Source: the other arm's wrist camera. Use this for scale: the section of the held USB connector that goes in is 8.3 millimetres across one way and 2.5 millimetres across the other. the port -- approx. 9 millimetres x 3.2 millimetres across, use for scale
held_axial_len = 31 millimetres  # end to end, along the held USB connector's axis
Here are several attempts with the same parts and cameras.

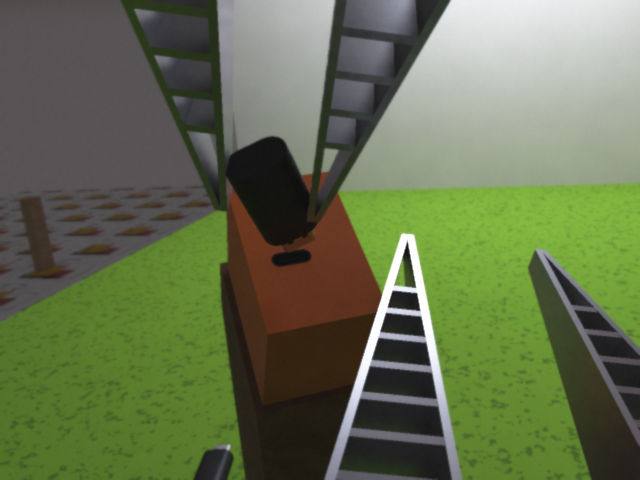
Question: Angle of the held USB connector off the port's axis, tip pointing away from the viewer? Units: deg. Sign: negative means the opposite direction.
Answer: 7

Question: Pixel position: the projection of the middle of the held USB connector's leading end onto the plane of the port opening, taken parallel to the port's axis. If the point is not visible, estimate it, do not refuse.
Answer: [298, 256]

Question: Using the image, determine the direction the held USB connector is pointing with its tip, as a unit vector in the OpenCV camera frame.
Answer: [0.26, 0.55, 0.80]

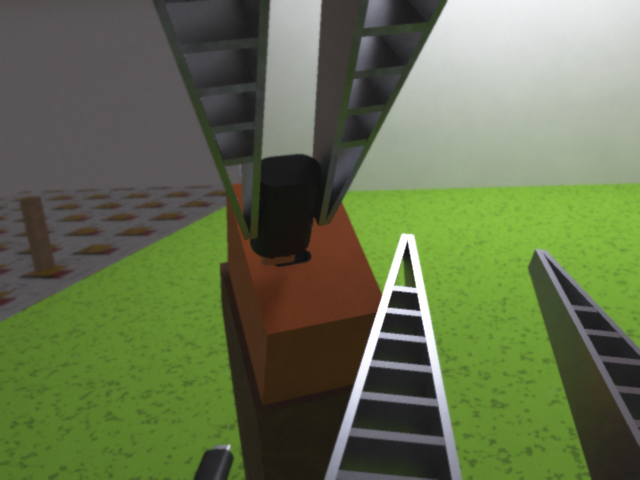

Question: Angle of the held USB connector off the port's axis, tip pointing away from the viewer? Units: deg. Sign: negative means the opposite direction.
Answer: 3

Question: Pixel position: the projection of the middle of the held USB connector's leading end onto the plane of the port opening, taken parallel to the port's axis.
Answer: [277, 263]

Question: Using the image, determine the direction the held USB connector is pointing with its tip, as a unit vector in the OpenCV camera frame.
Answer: [-0.12, 0.60, 0.79]

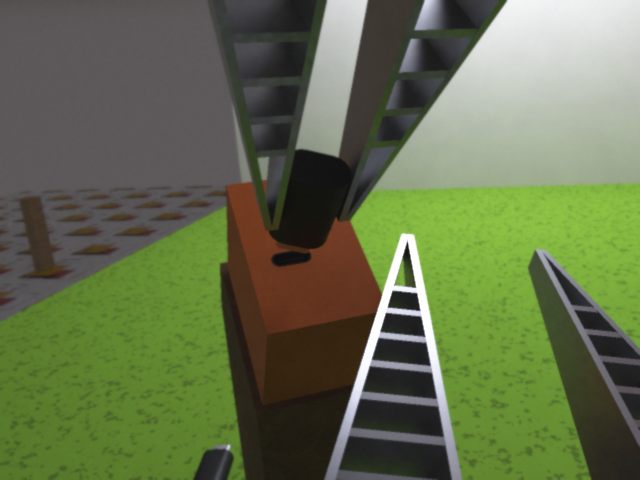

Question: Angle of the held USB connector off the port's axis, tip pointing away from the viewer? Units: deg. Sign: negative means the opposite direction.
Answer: 10

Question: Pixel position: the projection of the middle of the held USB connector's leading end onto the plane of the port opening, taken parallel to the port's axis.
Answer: [291, 258]

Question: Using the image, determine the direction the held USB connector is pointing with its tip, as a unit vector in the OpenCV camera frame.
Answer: [-0.19, 0.49, 0.85]

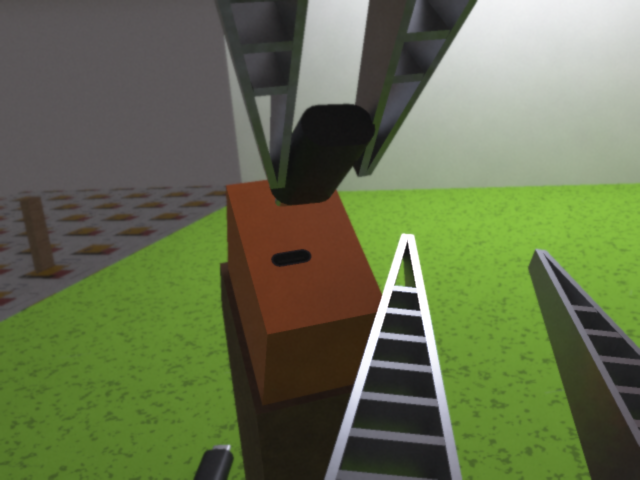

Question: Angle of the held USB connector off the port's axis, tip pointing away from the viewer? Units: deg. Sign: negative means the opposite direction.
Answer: 18

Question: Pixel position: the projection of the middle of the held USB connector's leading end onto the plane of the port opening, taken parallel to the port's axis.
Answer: [287, 261]

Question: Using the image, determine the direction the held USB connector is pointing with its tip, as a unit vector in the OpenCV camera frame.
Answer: [-0.29, 0.35, 0.89]

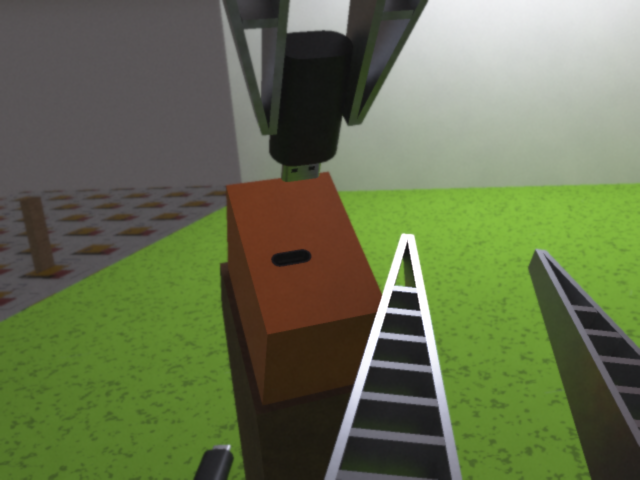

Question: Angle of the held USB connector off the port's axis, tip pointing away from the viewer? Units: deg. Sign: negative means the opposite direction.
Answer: 0

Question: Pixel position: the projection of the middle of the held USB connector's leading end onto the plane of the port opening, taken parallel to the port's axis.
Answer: [291, 257]

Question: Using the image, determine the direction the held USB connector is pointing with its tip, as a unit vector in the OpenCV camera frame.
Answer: [-0.10, 0.64, 0.76]

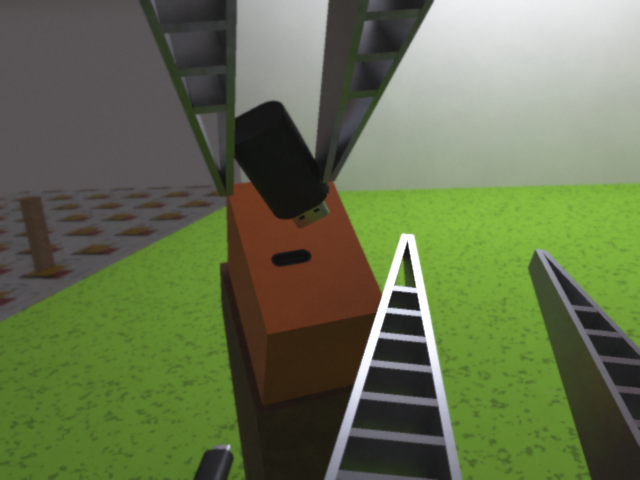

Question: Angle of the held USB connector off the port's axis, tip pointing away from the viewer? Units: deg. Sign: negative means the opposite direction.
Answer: 5

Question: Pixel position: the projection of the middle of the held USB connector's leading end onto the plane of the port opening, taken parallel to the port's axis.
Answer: [308, 254]

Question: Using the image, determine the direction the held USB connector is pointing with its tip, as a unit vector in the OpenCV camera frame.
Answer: [0.36, 0.57, 0.74]
